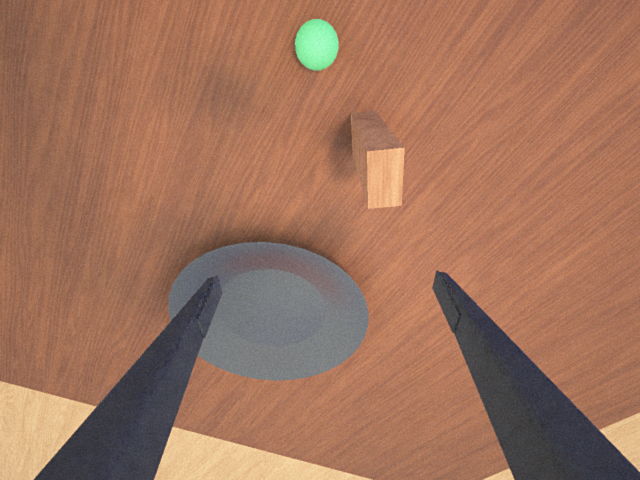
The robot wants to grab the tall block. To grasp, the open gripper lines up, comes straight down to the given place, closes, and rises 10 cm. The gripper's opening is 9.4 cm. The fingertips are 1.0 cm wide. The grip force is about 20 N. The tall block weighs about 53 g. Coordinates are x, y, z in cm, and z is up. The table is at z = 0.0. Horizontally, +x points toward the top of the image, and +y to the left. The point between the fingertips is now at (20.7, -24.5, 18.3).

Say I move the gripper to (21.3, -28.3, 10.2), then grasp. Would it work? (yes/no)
yes

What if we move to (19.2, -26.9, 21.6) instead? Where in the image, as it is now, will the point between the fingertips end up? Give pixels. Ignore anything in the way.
(390, 370)

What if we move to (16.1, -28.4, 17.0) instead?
(394, 328)

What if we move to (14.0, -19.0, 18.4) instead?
(226, 372)
